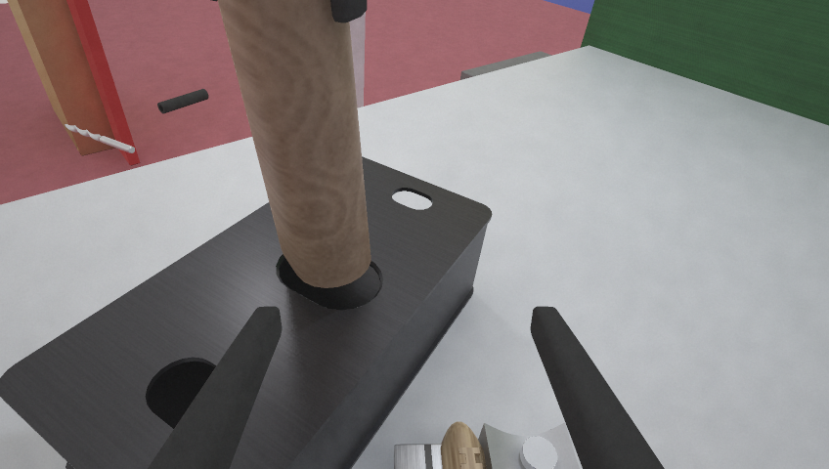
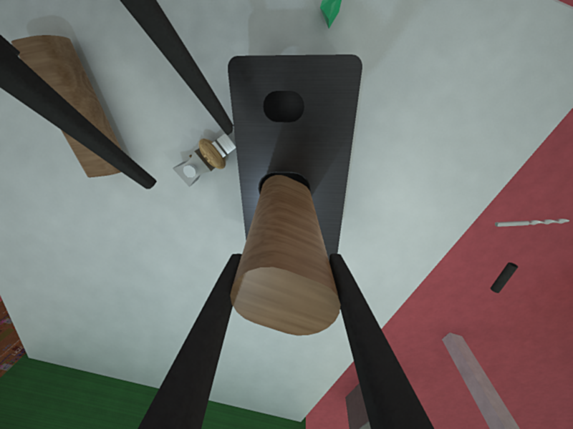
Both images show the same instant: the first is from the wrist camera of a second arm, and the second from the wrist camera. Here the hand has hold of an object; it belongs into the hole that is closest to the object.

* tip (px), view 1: [325, 250]
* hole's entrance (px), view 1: [329, 272]
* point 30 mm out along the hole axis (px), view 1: [327, 211]
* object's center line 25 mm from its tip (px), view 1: [316, 197]
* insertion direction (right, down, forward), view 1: [-0.08, 0.78, 0.62]
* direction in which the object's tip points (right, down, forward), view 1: [0.02, 0.77, 0.64]
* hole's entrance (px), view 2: [284, 189]
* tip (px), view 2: [286, 195]
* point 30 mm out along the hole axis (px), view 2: [280, 205]
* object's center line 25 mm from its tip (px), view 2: [286, 208]
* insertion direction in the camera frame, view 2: [0.07, -0.48, 0.87]
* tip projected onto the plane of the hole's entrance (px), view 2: [287, 191]
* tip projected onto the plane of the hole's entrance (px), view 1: [326, 267]
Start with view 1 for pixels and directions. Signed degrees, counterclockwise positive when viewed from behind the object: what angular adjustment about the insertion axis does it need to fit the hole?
+25
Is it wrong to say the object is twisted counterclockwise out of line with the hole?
Yes
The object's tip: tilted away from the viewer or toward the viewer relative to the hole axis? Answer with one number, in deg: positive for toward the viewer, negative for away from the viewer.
0
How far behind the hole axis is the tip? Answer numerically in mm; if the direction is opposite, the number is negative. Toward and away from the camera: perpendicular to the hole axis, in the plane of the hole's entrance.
+2.7
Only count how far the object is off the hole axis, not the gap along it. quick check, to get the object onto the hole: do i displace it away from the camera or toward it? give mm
toward the camera, 2.7 mm
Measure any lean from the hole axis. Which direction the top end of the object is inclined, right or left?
It is inclined to the left.
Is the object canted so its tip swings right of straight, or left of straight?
Right
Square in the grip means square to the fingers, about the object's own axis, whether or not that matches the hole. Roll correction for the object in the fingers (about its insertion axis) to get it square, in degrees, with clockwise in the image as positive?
-25°
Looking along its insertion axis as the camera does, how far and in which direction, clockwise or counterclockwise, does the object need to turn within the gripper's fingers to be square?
It needs to turn 25° counterclockwise in the fingers.
